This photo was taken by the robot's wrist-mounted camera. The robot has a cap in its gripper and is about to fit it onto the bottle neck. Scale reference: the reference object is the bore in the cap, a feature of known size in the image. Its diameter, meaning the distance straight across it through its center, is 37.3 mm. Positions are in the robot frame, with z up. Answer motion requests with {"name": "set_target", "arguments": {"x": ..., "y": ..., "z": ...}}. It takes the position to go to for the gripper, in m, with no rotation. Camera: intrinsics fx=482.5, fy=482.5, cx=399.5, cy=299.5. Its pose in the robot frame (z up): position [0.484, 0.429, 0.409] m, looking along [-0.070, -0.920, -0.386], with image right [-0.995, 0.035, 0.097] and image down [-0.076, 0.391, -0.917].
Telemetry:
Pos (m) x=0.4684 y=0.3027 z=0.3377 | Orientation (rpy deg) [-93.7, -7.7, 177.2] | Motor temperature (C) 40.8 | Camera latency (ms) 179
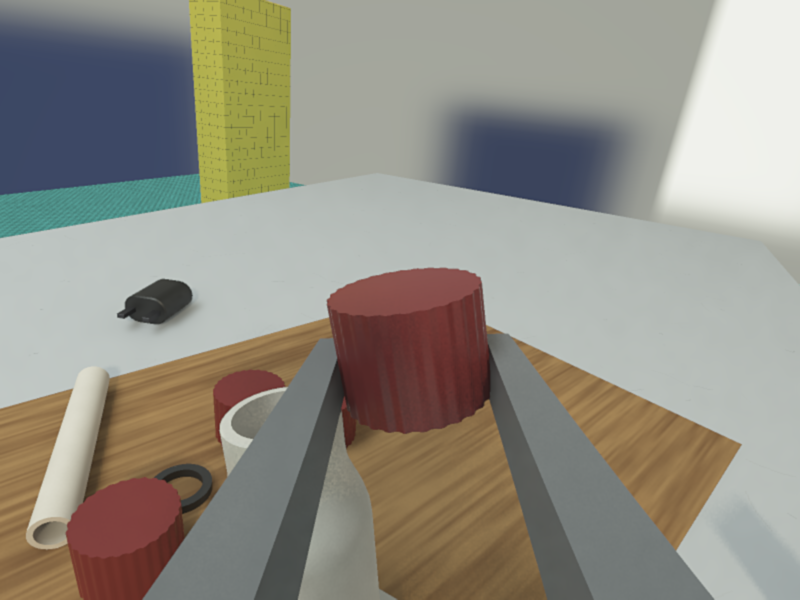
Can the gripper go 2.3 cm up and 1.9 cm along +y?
{"name": "set_target", "arguments": {"x": 0.4684, "y": 0.3217, "z": 0.3607}}
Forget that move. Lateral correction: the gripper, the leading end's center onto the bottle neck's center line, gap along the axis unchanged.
{"name": "set_target", "arguments": {"x": 0.5095, "y": 0.2949, "z": 0.3307}}
